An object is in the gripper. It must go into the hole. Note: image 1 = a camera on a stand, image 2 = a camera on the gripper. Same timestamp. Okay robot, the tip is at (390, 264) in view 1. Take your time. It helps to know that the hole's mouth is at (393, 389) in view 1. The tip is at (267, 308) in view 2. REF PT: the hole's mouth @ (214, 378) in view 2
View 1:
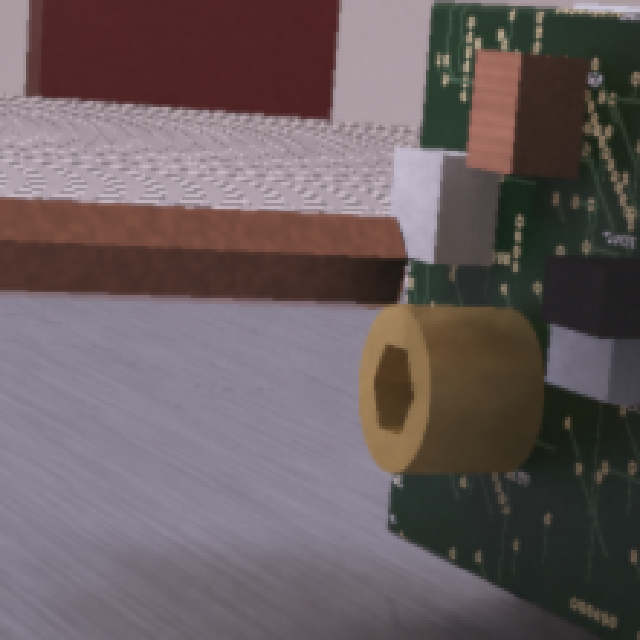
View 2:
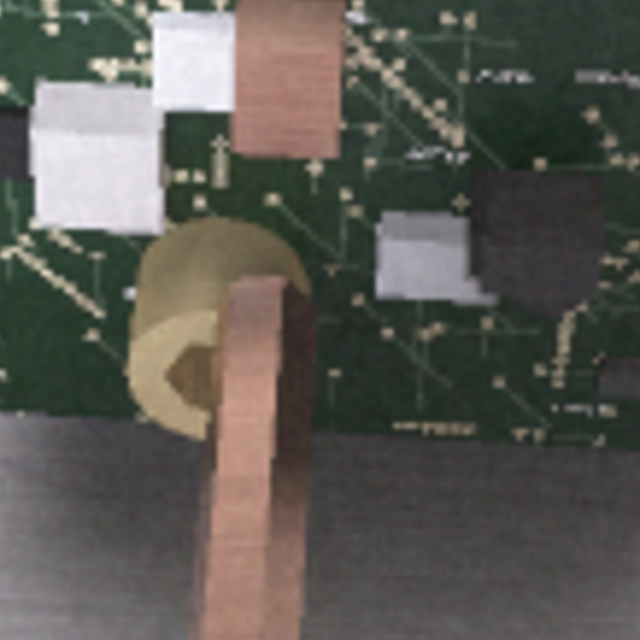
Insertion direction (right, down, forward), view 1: [0.91, -0.03, 0.42]
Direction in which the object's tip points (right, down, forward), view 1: [0.91, -0.03, 0.42]
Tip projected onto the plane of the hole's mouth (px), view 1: (426, 265)

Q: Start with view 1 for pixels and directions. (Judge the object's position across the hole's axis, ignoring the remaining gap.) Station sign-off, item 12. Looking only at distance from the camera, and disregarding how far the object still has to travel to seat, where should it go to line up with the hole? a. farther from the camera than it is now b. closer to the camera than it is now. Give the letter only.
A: a

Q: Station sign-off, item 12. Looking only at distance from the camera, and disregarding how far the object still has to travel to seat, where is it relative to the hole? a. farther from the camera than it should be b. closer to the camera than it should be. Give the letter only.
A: b
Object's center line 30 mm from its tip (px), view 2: (246, 603)

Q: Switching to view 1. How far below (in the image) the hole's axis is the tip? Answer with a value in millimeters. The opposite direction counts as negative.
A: -11

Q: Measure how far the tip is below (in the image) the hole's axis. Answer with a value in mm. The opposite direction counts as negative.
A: -11
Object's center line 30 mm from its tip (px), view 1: (44, 249)

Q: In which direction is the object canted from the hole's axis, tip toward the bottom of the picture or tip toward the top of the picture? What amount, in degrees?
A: 0 degrees

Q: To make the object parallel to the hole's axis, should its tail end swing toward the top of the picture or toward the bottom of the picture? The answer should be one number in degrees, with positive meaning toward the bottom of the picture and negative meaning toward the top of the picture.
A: 0
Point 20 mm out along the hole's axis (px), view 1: (176, 385)

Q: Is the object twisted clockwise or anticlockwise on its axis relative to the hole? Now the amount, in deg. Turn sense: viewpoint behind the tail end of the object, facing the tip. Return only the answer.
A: Anticlockwise, 13 degrees

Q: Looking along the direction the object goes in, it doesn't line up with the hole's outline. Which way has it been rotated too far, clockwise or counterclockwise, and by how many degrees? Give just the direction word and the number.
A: counterclockwise 13
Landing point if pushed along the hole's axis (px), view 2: (269, 279)
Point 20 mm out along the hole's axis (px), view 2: (198, 562)
